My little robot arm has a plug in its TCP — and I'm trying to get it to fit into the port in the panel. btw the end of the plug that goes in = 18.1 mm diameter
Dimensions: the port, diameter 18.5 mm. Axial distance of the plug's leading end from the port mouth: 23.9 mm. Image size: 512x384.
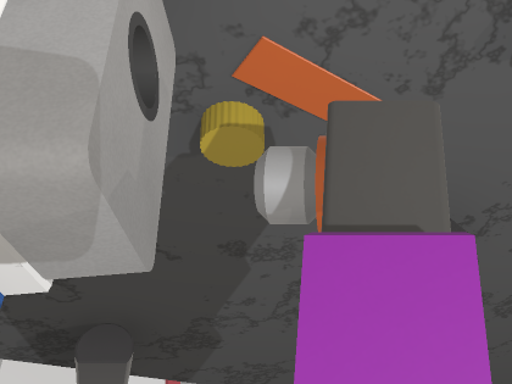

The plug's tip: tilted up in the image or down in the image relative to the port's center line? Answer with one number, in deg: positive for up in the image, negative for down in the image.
3

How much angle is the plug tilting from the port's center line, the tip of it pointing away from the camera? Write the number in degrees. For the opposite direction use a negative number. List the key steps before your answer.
If it were straight, the plug would be seen about 86° from end-on
It's seen about 78° from end-on
Its tail end leans 86 - 78 = 8° towards the camera, so its tip points away from the camera
So: 8

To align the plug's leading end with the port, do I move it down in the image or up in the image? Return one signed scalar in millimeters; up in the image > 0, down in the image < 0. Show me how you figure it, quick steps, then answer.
Tip at (260, 185), port at (145, 67)
Gap along the axis ≈ 23.9 mm
Pushed straight in, it lands at (151, 191)
Its miss has a component of 124.4 px down in the image
Scale that way ≈ 4.47 px/mm
Offset = 124.4 / 4.47 = 27.8 mm
So: 27.8

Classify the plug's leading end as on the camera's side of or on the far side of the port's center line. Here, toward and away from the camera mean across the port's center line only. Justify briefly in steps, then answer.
Tip at (260, 185), port at (145, 67)
Gap along the axis ≈ 23.9 mm
Pushed straight in, it lands at (151, 191)
Its miss has a component of 6.4 px towards the camera
Scale that way ≈ 1.16 px/mm
Offset = 6.4 / 1.16 = 5.5 mm
So: camera's side
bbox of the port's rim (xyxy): [132, 25, 156, 108]
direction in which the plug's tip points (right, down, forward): [-1.00, 0.00, -0.02]
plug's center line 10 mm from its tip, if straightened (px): (303, 182)
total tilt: 9°
